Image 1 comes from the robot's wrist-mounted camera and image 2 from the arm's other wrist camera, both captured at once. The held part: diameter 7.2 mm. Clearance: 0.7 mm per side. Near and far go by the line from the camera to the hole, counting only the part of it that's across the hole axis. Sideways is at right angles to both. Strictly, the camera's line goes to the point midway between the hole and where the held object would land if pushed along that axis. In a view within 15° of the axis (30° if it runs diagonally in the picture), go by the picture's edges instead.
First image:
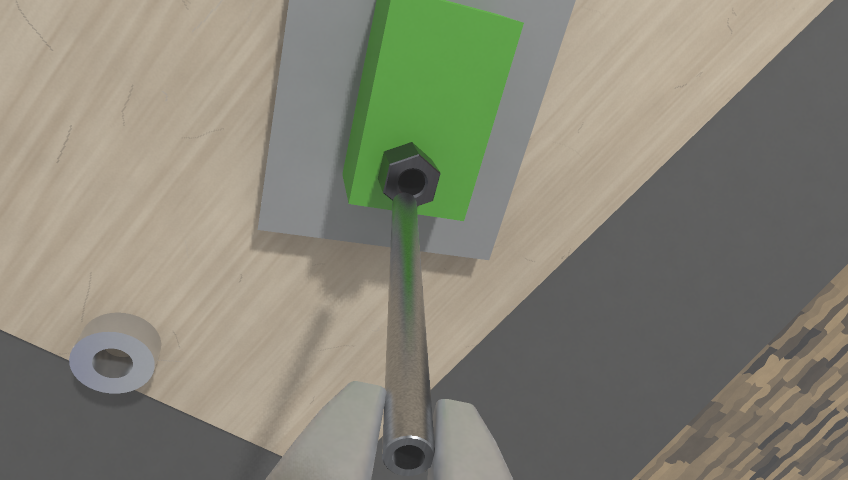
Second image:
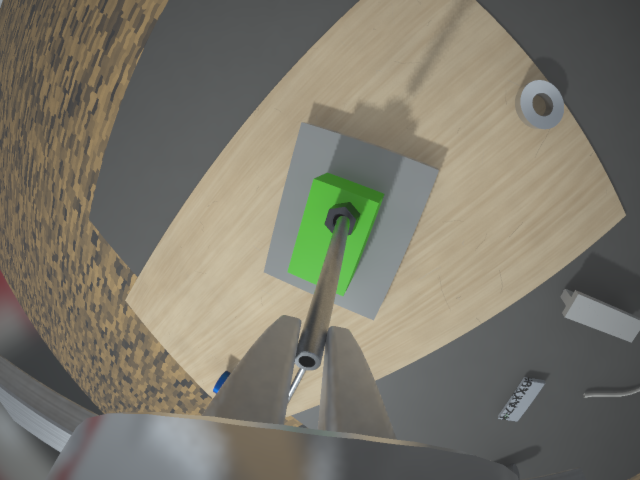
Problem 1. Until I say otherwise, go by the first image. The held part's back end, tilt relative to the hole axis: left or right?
left
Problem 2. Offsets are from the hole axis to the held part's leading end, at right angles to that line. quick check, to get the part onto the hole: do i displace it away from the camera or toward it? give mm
toward the camera, 1.2 mm
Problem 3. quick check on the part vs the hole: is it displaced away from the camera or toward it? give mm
away from the camera, 1.2 mm
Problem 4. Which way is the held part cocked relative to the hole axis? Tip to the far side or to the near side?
far side
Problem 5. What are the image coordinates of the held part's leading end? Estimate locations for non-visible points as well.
(404, 204)
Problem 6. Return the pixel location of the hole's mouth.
(412, 183)
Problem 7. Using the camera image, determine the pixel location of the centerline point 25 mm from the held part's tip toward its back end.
(405, 238)
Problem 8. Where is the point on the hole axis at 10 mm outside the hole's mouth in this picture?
(418, 195)
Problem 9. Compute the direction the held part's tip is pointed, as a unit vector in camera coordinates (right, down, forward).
[-0.03, -0.41, 0.91]
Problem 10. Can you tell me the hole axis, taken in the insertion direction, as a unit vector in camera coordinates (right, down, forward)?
[-0.20, -0.46, 0.87]
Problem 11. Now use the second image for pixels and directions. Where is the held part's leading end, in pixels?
(343, 222)
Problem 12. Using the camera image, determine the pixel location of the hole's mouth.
(339, 222)
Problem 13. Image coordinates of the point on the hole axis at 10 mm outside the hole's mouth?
(334, 227)
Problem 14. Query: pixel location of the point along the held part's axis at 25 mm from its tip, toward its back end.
(338, 242)
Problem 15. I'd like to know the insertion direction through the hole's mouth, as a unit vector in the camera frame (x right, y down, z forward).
[0.31, -0.33, 0.89]
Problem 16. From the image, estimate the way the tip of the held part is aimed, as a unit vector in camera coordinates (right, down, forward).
[0.16, -0.40, 0.90]
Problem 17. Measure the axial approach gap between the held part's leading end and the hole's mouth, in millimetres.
8.4
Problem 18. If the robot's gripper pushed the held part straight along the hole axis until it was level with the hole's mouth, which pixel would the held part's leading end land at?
(347, 218)
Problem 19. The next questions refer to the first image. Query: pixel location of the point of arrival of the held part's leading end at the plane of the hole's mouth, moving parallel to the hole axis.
(399, 193)
